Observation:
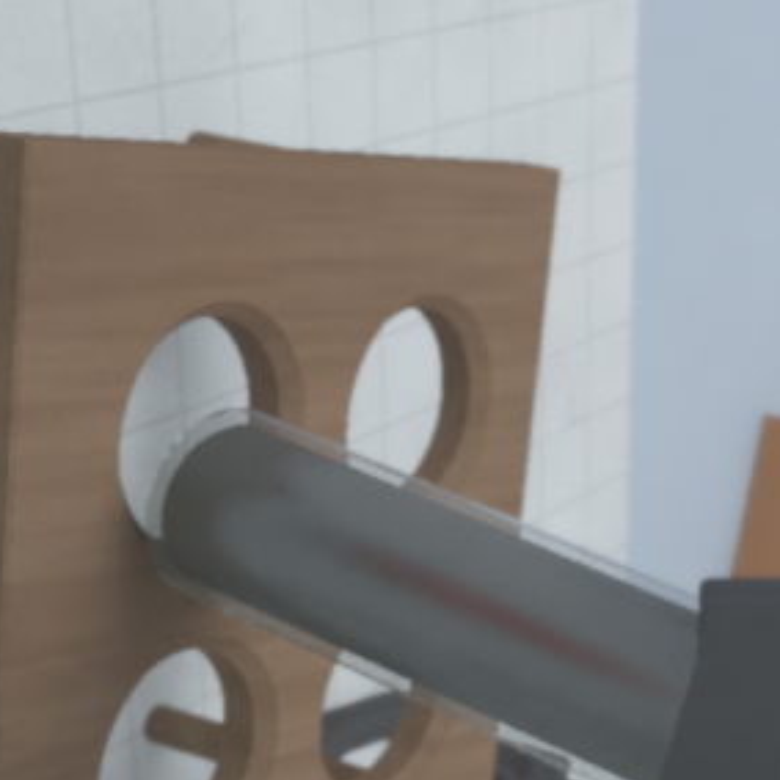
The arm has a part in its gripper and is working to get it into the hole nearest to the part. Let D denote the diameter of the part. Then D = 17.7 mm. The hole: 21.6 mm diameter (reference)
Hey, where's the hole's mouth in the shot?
(217, 436)
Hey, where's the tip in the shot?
(211, 497)
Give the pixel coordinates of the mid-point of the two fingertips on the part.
(773, 729)
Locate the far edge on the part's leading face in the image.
(267, 511)
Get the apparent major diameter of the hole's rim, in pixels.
234 px
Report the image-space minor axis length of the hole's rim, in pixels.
154 px
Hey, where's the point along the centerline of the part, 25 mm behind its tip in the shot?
(424, 591)
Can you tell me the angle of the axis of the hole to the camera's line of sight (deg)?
51.1 deg
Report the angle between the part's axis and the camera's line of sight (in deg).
50.0 deg
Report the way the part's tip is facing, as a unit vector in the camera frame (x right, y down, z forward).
[-0.85, -0.36, 0.38]
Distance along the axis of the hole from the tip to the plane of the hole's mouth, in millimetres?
2.4 mm
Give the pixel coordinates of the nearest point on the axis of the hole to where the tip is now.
(238, 442)
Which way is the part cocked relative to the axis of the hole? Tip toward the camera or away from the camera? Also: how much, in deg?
Away, 1.8 deg
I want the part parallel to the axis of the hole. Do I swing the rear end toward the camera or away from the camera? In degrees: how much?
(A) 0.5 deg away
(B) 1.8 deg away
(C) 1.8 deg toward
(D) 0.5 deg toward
B
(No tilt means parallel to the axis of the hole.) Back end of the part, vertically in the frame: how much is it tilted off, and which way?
7.0°, down
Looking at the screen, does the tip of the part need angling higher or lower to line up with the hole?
Lower
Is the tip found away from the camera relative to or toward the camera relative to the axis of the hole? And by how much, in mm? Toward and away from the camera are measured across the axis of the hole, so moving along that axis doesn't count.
Toward, 1.7 mm
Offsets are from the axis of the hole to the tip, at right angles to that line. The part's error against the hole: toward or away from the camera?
Toward
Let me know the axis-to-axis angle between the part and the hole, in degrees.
7.2 deg
